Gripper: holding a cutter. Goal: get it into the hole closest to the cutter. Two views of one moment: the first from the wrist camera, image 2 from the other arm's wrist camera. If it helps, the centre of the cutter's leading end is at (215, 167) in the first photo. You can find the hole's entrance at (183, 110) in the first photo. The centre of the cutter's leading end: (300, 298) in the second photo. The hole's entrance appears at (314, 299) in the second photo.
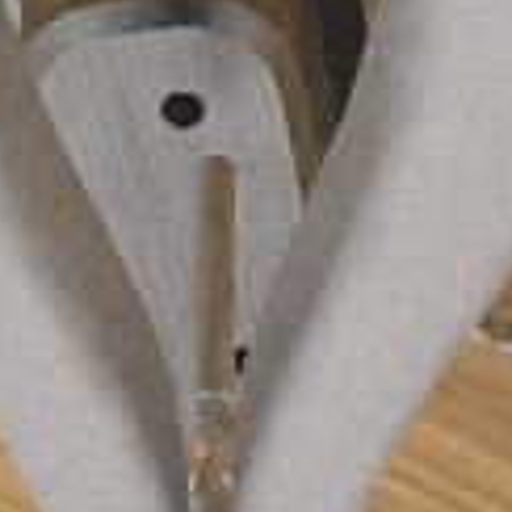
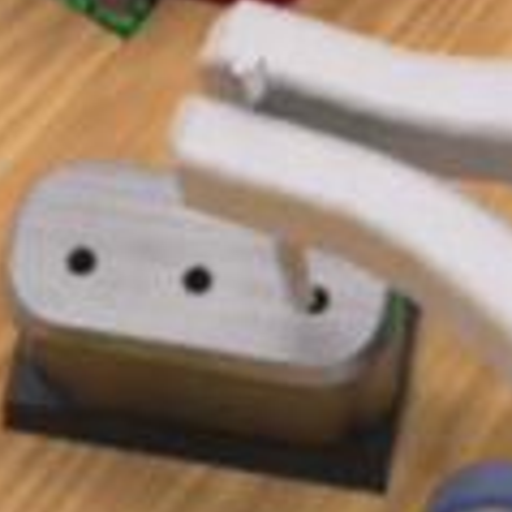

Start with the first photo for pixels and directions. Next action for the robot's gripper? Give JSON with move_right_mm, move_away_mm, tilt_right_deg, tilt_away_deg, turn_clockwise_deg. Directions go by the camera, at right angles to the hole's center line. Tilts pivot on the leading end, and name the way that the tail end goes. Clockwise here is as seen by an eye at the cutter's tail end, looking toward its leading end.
{"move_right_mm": -2.7, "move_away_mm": -0.3, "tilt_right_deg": -1, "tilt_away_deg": -2, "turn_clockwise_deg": 0}
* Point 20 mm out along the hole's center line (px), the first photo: (175, 277)
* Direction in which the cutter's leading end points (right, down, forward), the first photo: [-0.01, -0.80, 0.60]
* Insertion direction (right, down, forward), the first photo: [0.00, -0.78, 0.63]
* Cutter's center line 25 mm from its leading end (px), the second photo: (280, 208)
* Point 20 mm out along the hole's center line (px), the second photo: (307, 231)
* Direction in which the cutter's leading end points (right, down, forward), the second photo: [0.08, 0.28, 0.96]
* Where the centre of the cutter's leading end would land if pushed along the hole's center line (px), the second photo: (302, 319)
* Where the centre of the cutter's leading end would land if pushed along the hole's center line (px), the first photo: (216, 115)
